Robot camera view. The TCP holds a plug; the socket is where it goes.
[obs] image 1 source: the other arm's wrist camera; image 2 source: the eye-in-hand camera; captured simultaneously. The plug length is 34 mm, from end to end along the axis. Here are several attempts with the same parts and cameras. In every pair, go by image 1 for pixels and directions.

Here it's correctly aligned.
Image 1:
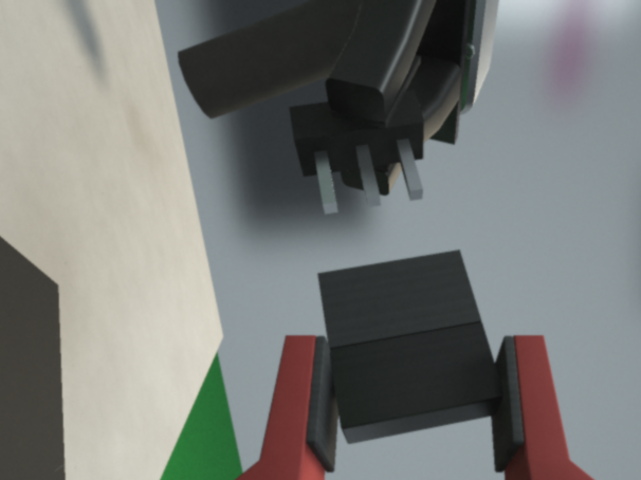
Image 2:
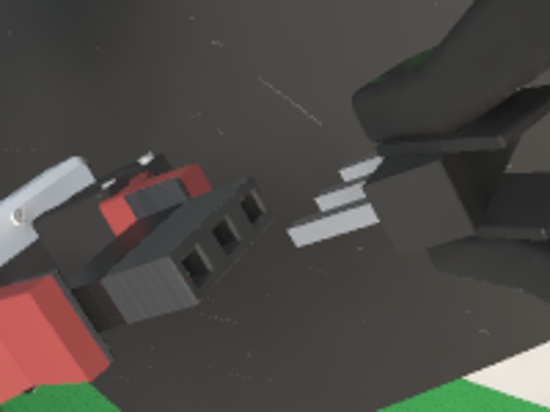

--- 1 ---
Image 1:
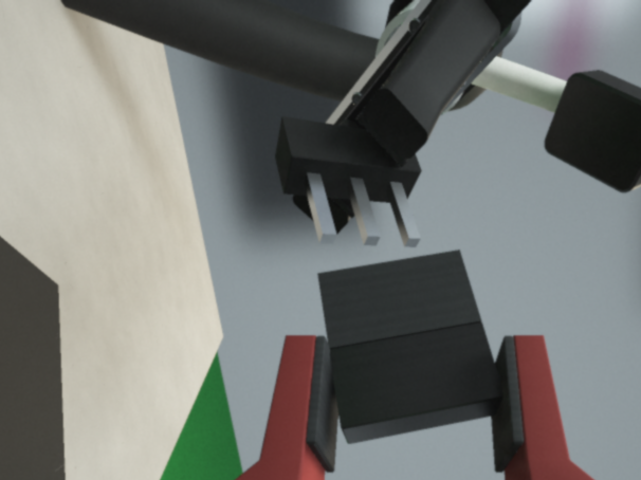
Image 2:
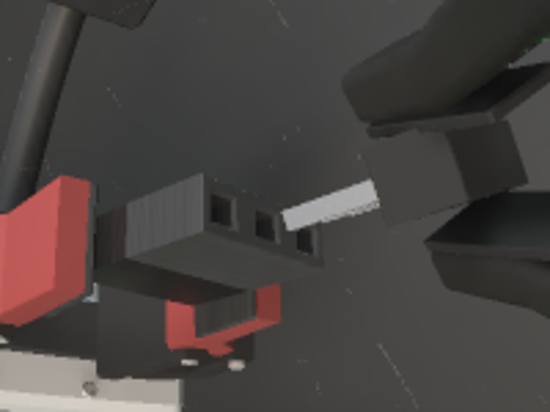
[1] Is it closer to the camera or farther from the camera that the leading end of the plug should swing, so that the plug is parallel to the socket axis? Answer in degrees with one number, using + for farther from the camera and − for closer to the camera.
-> -4

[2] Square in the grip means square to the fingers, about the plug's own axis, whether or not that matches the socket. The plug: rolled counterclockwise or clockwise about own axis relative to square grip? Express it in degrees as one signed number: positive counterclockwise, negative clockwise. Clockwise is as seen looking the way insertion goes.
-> -22

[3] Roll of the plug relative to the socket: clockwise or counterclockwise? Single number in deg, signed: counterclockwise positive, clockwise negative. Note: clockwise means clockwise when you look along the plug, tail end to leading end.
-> 22

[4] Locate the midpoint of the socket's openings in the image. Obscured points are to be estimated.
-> [390, 274]

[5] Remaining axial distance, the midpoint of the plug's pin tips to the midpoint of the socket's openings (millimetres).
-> 11 mm

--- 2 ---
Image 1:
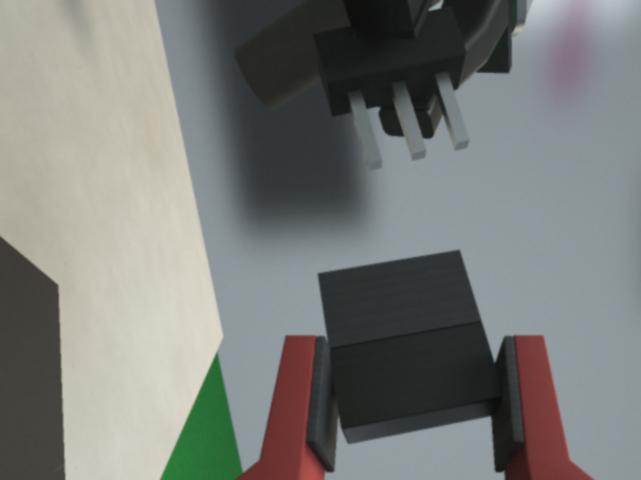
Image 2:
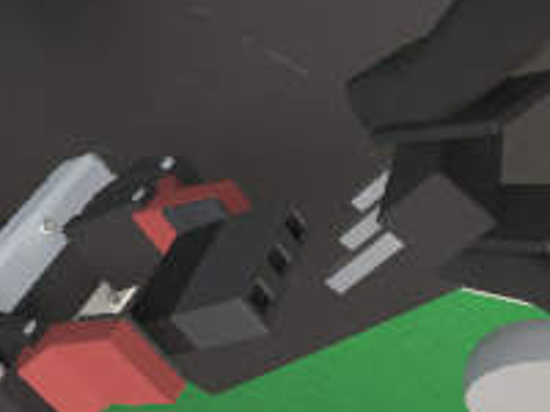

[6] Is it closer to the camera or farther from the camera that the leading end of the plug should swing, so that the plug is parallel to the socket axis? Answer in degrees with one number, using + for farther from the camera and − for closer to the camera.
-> -19

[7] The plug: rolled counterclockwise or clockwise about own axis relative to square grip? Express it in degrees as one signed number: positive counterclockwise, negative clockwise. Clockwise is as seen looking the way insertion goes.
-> 12

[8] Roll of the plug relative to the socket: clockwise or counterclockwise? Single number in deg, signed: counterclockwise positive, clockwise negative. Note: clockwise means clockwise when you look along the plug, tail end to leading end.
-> 0

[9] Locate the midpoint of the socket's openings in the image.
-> [390, 274]

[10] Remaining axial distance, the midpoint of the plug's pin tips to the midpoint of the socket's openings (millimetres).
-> 29 mm
